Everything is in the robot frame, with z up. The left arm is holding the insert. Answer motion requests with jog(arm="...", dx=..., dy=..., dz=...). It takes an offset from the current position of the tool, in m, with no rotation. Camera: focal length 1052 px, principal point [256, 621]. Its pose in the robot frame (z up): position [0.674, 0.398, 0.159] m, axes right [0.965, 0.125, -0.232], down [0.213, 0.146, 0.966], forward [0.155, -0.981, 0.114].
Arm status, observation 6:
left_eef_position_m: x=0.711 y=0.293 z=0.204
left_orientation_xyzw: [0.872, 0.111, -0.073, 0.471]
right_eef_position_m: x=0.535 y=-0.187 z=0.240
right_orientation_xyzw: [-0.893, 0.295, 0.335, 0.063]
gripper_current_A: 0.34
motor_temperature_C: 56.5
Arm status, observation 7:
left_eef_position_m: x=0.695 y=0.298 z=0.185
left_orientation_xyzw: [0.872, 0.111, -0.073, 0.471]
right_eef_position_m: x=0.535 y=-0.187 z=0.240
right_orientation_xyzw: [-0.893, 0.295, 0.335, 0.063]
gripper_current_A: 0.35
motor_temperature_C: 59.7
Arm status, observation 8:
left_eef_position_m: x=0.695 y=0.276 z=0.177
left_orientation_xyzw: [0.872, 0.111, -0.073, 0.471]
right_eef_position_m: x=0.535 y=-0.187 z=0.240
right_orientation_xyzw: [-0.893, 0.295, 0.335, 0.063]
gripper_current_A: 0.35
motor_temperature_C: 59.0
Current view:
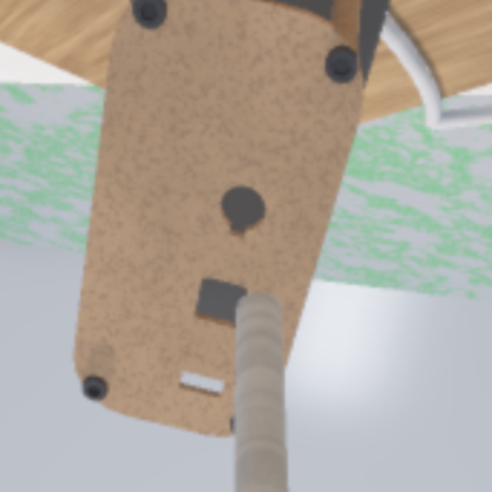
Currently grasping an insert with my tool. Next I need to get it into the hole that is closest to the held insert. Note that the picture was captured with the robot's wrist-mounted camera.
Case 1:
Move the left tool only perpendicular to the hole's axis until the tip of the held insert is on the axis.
jog(arm="left", dx=-0.006, dy=0.000, dz=-0.001)
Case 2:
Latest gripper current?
0.35 A
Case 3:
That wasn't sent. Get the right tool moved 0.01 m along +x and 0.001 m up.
jog(arm="right", dx=0.010, dy=0.000, dz=0.001)
